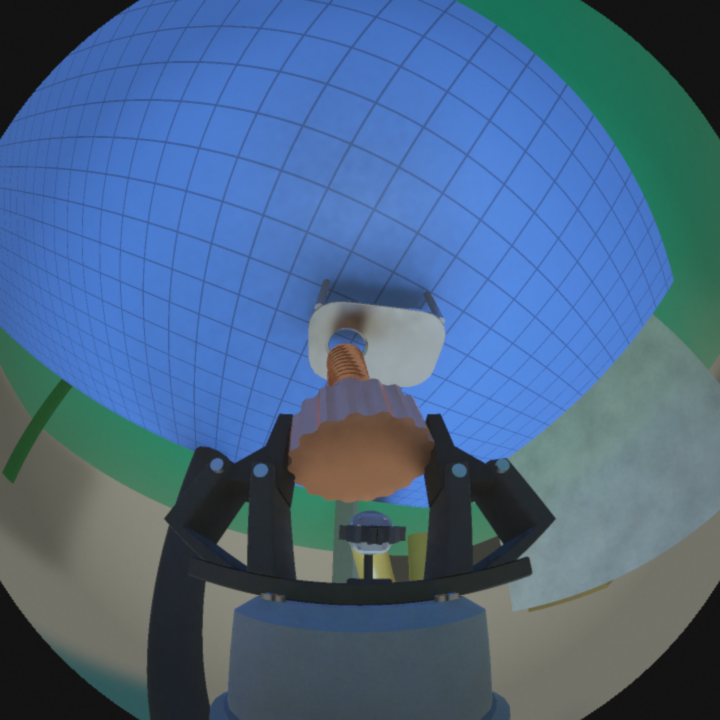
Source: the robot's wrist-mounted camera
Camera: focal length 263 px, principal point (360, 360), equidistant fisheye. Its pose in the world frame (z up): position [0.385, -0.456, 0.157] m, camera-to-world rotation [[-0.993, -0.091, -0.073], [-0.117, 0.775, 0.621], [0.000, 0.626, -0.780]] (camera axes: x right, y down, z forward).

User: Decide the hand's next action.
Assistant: Swing the held screw's tail end 7 deg left and 9 deg to the far side, pivoting on its leading end. Then guide it straight in.

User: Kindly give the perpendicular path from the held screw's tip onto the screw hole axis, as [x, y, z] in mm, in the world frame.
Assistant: [-0.3, -0.1, 0.0]

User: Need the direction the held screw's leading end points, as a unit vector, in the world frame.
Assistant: [0.11, 0.16, -0.98]

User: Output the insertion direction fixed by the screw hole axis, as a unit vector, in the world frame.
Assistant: [0.00, 0.00, -1.00]

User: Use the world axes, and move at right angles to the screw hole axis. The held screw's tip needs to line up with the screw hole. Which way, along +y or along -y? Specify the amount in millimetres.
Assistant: -y, 0.1 mm
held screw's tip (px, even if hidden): (345, 359)
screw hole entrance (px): (346, 346)
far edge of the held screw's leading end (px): (344, 373)
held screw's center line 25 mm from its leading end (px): (349, 386)
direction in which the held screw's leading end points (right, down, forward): [-0.13, -0.50, 0.86]
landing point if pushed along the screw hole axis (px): (345, 346)
